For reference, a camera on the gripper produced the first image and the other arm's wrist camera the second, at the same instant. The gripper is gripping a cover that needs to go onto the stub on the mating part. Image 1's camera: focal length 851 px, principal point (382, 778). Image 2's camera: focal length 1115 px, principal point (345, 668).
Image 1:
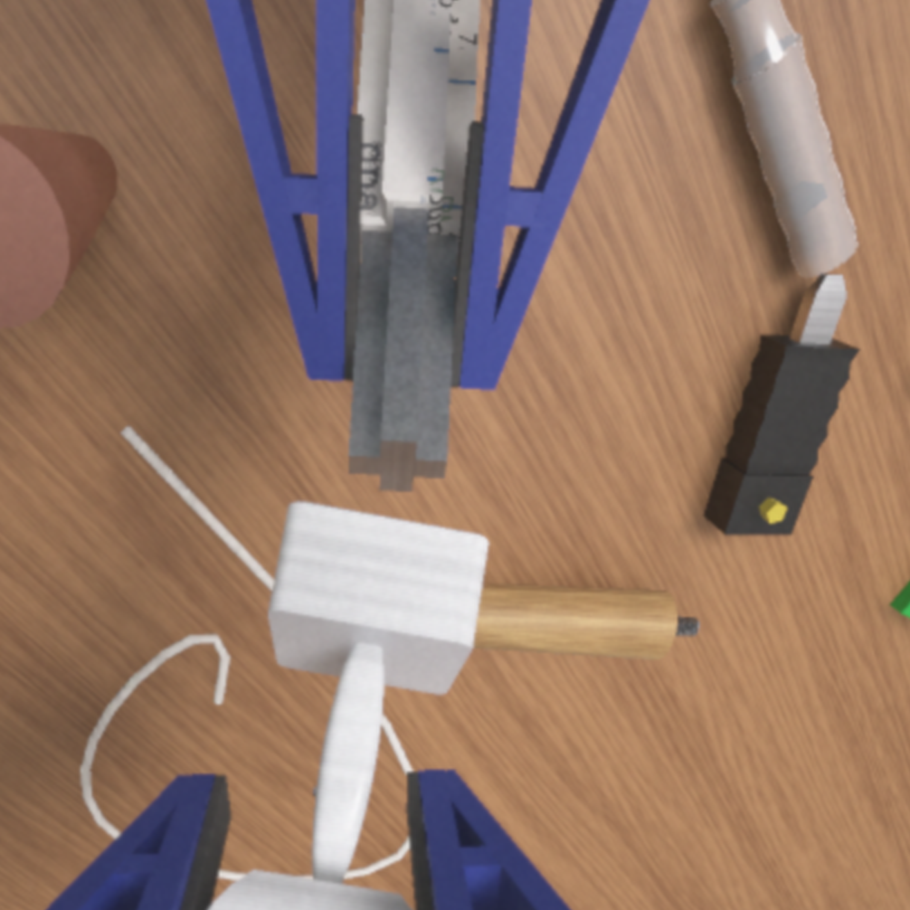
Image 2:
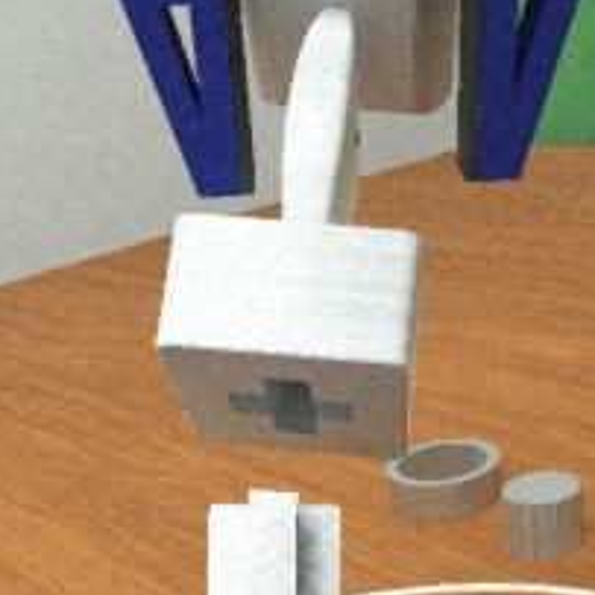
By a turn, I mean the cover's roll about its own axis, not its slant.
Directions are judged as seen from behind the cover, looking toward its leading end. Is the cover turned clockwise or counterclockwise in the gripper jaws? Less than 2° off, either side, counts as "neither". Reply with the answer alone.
Clockwise
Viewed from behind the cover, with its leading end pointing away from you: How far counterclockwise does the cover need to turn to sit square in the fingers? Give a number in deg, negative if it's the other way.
+3
